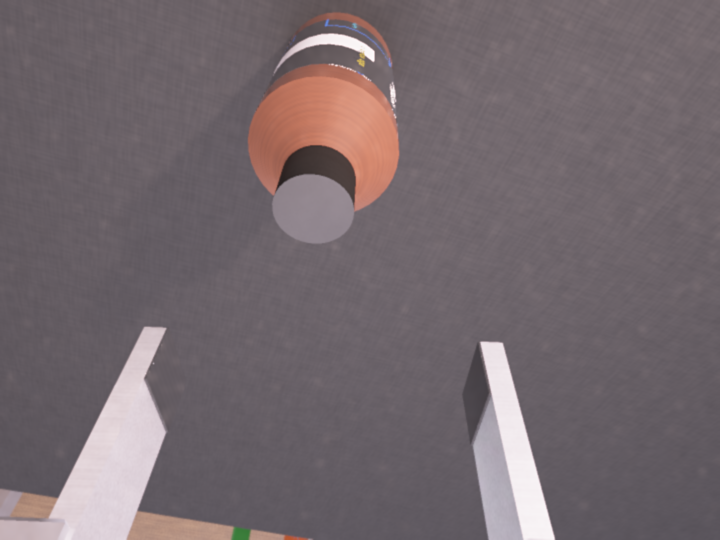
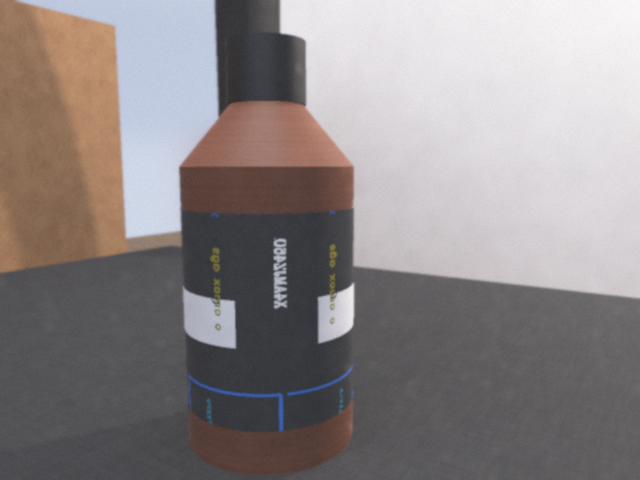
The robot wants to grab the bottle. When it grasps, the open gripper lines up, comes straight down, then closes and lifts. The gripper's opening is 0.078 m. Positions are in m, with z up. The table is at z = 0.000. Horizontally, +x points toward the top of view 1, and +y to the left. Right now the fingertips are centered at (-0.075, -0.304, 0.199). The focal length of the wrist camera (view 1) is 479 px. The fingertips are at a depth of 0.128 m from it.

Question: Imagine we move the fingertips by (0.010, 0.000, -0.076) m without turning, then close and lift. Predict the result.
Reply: It's held firmly, and lifts cleanly.

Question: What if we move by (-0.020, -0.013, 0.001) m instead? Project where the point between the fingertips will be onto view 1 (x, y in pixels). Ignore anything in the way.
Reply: (371, 410)

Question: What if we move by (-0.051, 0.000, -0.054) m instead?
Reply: (340, 338)

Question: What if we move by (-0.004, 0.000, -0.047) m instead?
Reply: (335, 263)

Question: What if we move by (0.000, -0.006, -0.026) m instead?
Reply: (349, 295)

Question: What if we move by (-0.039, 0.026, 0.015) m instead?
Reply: (237, 484)

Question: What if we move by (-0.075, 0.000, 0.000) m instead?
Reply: (334, 492)

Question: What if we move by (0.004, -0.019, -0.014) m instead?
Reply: (394, 316)
